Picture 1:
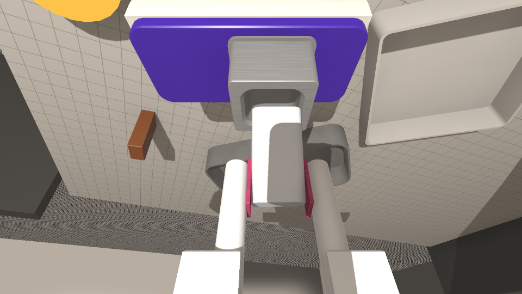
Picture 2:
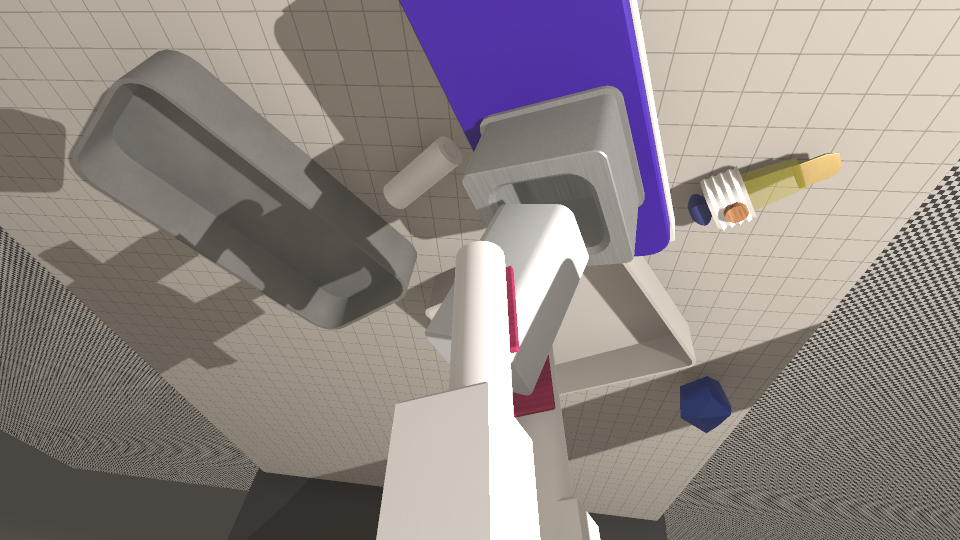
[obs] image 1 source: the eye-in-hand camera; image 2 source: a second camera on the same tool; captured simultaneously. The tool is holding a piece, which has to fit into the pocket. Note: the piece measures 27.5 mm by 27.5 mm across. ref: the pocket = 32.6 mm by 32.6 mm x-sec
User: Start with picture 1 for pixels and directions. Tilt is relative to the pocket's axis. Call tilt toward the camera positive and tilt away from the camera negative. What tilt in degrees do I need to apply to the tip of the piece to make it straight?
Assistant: -12°
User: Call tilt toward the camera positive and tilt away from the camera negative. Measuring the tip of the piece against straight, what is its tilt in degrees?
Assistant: +12°
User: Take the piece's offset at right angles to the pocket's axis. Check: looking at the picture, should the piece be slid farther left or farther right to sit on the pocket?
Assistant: Farther left
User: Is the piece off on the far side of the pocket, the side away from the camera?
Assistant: Yes
